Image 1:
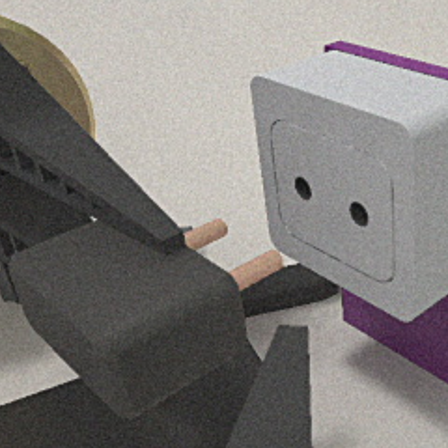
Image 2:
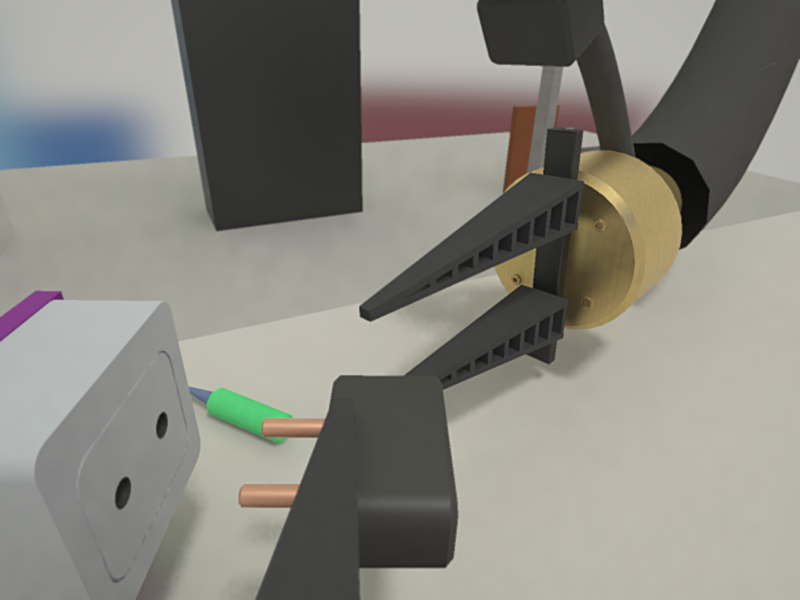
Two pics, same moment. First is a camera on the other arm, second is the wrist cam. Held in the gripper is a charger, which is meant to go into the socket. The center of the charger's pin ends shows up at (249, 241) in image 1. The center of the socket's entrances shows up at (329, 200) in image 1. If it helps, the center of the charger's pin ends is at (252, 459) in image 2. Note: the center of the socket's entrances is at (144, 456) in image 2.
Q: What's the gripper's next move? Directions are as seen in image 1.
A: It's lined up and straight, so guide it straight in.

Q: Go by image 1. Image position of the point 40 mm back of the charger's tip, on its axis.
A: (68, 332)

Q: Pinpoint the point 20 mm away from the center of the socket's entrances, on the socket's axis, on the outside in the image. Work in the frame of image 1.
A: (262, 235)

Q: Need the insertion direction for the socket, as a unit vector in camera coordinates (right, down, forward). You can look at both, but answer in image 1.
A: [0.69, -0.39, 0.61]

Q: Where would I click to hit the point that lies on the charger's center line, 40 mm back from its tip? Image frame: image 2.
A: (439, 460)

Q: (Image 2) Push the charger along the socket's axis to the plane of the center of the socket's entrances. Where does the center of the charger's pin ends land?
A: (143, 458)

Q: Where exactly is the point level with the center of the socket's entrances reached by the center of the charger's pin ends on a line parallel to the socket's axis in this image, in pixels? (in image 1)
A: (328, 201)
